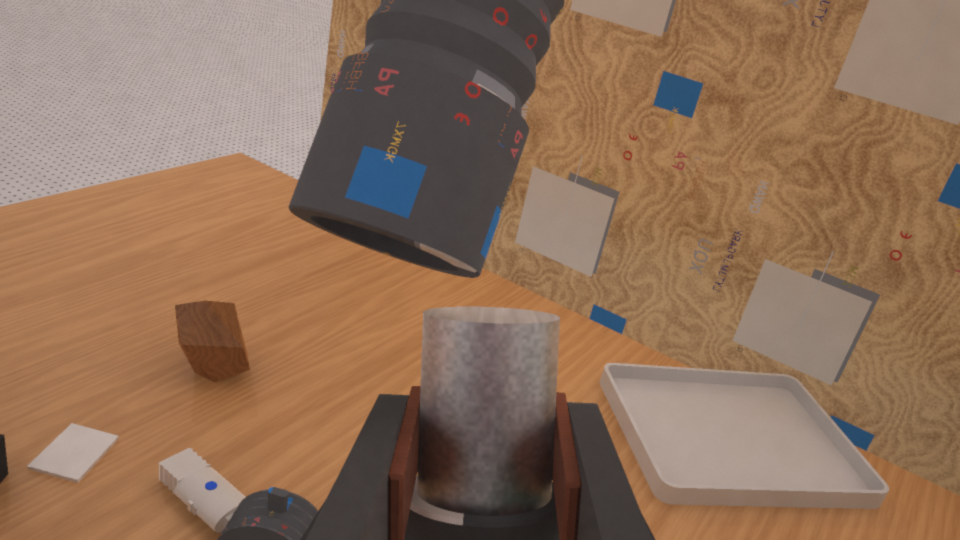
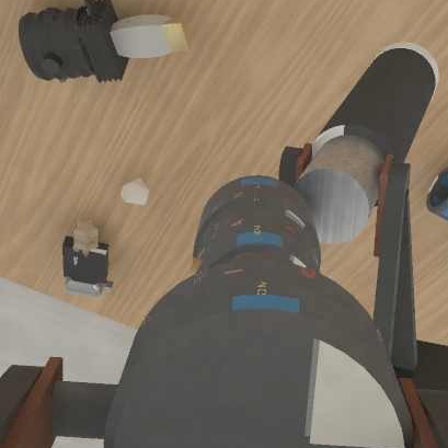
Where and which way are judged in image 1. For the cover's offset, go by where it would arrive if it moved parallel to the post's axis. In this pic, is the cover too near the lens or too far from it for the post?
Too near
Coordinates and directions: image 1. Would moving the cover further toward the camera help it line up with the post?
No
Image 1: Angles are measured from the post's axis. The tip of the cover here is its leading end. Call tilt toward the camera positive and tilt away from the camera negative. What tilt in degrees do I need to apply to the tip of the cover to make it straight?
-9.4°
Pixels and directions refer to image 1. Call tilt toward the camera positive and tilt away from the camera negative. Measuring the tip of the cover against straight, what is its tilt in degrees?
+9.4°
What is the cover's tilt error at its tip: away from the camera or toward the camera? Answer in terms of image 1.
The tip is off by 9.4° toward the camera.
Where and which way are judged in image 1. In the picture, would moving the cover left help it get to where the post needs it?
No
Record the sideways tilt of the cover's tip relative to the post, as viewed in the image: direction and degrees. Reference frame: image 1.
Left, 17.0°
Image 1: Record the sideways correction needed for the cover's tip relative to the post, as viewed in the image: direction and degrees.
Right, 17.0°
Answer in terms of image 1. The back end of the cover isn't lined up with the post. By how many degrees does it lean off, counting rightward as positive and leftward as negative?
+17.0°
